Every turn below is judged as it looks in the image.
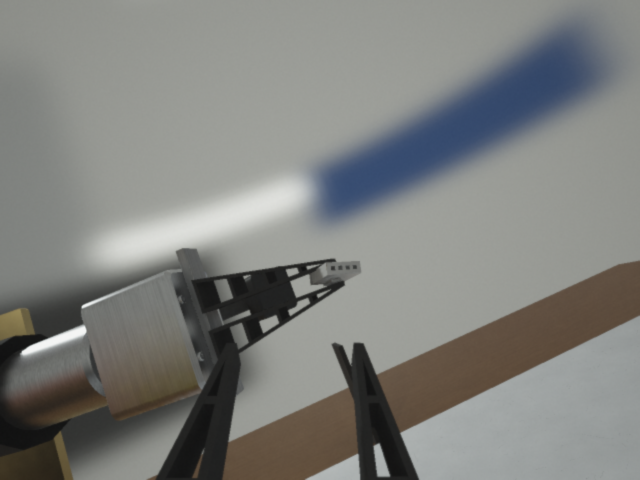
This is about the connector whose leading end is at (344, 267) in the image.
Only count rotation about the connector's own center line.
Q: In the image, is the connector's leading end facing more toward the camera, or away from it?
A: Toward
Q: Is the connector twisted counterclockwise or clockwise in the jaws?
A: Clockwise
